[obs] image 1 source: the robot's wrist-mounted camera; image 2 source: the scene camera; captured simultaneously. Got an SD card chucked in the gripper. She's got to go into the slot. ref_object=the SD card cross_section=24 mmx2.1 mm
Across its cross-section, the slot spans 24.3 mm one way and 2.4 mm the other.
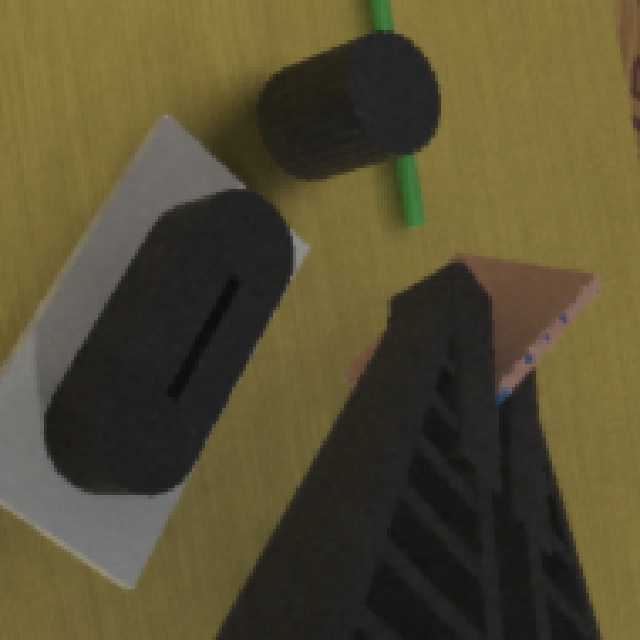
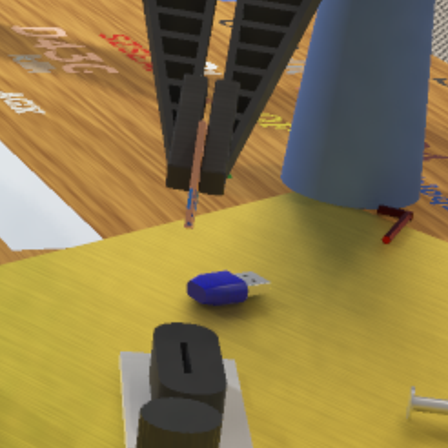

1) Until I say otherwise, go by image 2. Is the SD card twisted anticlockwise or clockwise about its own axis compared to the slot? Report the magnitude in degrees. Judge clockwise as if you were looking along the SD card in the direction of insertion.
Clockwise, 8.0°

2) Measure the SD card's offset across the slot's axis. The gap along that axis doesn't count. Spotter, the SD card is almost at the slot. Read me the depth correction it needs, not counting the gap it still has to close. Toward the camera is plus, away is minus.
-1.2 mm

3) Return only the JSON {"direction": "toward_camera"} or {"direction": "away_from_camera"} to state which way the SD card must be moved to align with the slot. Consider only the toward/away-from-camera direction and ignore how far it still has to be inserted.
{"direction": "away_from_camera"}

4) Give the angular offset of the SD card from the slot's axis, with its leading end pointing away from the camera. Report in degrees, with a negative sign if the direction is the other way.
-19.3
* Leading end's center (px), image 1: (403, 317)
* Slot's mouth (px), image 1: (205, 336)
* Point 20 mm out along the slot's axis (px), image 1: (280, 323)
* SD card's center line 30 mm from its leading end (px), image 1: (527, 349)
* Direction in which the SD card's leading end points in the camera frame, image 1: [-0.51, -0.16, 0.85]
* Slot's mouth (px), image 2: (185, 357)
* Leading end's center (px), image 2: (188, 228)
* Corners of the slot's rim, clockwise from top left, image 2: (179, 342), (187, 342), (192, 373), (184, 373)
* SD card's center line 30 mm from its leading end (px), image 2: (202, 130)
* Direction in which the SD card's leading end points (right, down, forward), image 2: [-0.15, 0.98, 0.09]
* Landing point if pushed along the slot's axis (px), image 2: (174, 357)
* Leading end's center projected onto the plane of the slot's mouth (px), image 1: (223, 345)
